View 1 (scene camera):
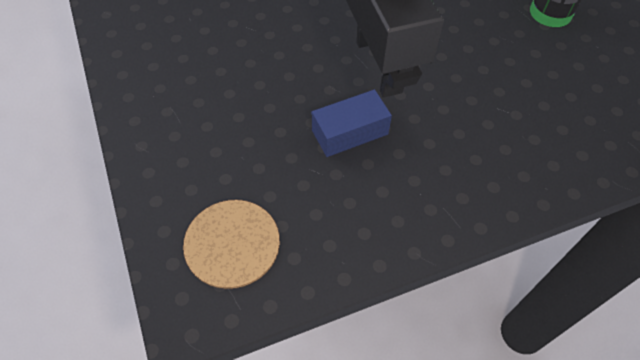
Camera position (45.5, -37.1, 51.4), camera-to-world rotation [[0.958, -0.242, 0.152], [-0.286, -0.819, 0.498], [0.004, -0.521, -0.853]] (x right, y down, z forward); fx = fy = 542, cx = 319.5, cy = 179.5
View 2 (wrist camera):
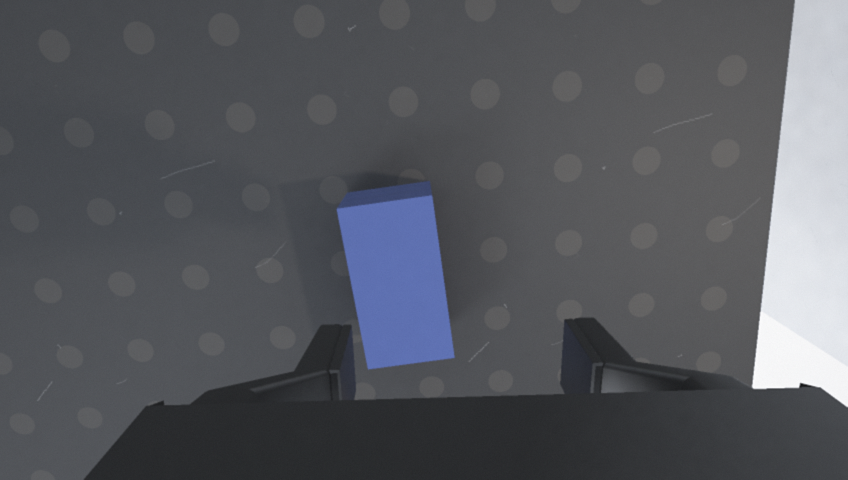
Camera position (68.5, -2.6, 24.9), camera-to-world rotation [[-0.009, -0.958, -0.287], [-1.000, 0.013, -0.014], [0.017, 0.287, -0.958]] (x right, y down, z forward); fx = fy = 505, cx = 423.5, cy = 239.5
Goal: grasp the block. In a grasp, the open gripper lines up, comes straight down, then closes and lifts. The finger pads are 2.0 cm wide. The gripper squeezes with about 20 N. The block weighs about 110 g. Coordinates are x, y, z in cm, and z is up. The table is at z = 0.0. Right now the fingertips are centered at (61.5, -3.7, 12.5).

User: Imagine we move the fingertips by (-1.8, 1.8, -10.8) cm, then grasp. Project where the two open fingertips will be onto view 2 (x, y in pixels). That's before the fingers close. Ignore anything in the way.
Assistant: (345, 279) and (461, 276)

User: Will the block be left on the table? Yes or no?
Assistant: No
